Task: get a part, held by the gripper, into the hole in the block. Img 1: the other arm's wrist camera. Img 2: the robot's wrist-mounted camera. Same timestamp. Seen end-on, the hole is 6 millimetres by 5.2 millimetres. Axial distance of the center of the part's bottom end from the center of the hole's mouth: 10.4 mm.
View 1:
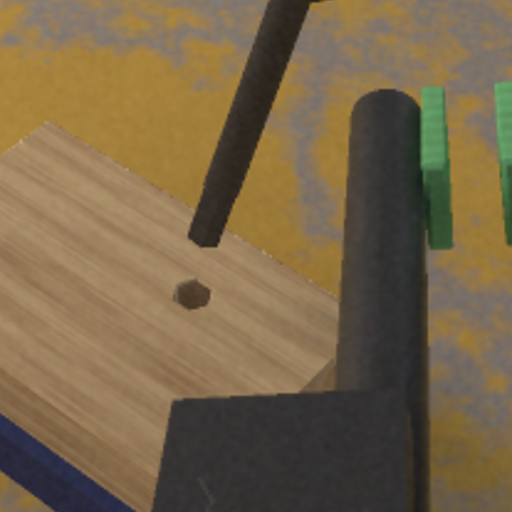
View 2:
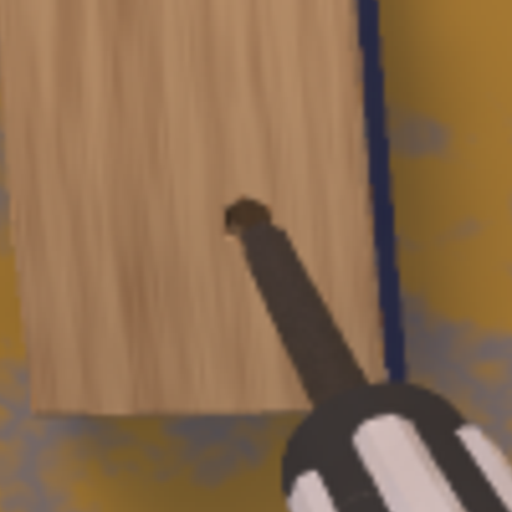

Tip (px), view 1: [203, 237]
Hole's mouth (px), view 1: [193, 294]
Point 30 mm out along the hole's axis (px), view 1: [191, 150]
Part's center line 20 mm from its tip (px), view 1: [240, 136]
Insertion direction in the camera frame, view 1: [-0.05, 0.75, 0.66]
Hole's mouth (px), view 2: [248, 221]
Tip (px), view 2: [263, 241]
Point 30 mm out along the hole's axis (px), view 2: [224, 290]
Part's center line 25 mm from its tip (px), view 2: [310, 336]
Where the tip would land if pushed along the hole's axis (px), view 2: [269, 220]
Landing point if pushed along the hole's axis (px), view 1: [203, 284]
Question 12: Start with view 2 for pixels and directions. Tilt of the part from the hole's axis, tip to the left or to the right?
Left
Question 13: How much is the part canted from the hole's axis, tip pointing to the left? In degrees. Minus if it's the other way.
+13.8
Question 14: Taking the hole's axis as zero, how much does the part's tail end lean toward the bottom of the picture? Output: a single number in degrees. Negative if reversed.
+7.9
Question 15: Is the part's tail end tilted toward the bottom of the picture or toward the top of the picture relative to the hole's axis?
Down
